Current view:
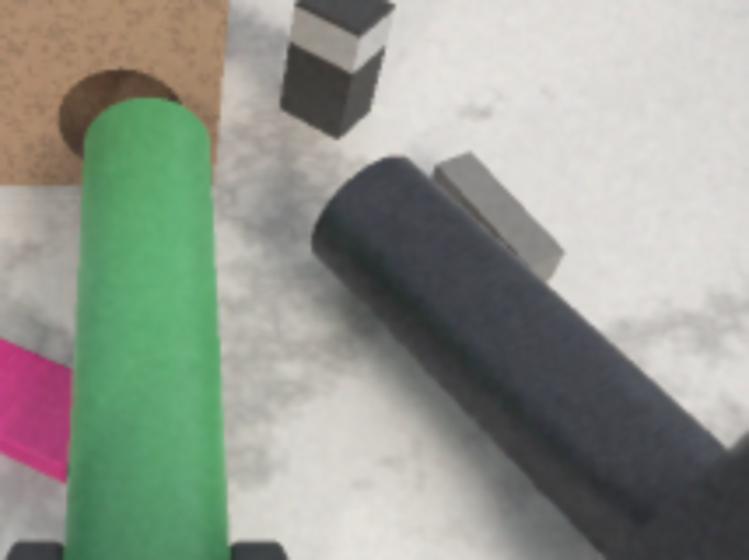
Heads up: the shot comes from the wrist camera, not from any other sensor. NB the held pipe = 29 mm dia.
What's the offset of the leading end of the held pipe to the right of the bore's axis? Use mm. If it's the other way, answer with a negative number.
5.9
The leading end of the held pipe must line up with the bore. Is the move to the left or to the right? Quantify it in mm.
left, 5.9 mm
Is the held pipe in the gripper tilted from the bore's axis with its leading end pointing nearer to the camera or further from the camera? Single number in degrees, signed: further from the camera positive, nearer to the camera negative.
0
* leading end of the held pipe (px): (146, 149)
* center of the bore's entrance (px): (121, 122)
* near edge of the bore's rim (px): (121, 69)
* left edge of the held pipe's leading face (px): (83, 148)
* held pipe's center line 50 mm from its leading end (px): (146, 321)
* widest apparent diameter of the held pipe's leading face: 126 px
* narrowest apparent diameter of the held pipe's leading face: 97 px
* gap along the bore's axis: 8.6 mm
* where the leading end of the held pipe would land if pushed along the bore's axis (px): (146, 123)
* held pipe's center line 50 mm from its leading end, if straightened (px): (146, 321)
